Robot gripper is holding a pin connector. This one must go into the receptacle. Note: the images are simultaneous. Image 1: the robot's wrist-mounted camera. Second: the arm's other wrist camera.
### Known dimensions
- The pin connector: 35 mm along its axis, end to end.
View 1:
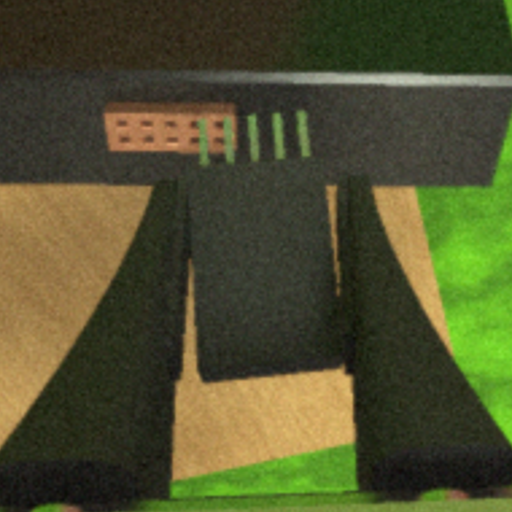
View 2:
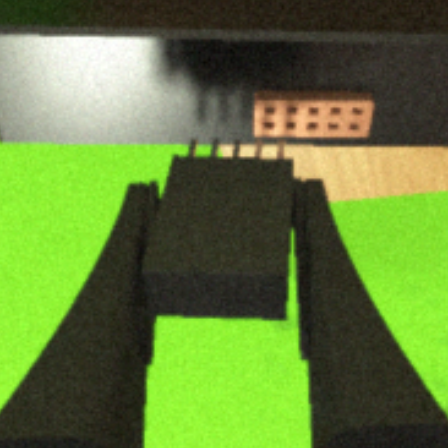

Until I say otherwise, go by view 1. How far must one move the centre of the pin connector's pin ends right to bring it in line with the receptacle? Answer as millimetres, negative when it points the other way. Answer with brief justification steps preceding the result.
Tip at (252,122), receptacle at (171,133)
Gap along the axis ≈ 2.5 mm
Pushed straight in, it lands at (252,109)
Its miss has a component of 79.5 px right
Scale that way ≈ 6.89 px/mm
Offset = 79.5 / 6.89 = 11.5 mm
Answer: -11.5
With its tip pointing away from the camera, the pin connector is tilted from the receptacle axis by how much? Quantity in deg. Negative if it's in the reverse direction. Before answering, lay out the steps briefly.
If it were straight, the pin connector would be seen about 47° from end-on
It's seen about 64° from end-on
Its tail end leans 64 - 47 = 17° away from the camera, so its tip points towards the camera
Answer: -17
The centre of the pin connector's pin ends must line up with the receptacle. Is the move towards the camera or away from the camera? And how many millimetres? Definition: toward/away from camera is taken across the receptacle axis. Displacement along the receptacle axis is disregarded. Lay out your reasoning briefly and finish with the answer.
View 1: tip at (252,122), receptacle at (171,133)
View 2: tip at (238,151), receptacle at (313,119)
Let g be the gap along the axis, d the offset away from view 1's camera, and s the offset to the right in view 1
s ≈ 11.5 mm
In view 1 it looks -2.6 mm out along the axis: 0.75 g + 0.66 d - 0.03 s = -2.6
In view 2 it looks 4.3 mm out along the axis: 0.73 g - 0.67 d - 0.14 s = 4.3
Solving: g = 2.4 mm, d = -6.2 mm
Answer: 6.2 mm away
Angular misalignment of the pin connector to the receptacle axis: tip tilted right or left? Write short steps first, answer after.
Tip at (252,122)
30 mm back along its center line: (269,329)
If it were straight, that would be at (248,302)
The difference has a component of 25.5 px right
At about 7.92 px/mm, that's 25.5 / 7.92 = 3.2 mm
Its tail end leans asin(3.2 / 30) = 6° that way, so its tip points left
Answer: Left
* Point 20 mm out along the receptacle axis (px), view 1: (160,244)
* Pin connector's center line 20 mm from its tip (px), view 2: (226,224)
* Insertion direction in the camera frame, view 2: [-0.05, -0.73, 0.69]
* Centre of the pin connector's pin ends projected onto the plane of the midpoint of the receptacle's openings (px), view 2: (238,140)
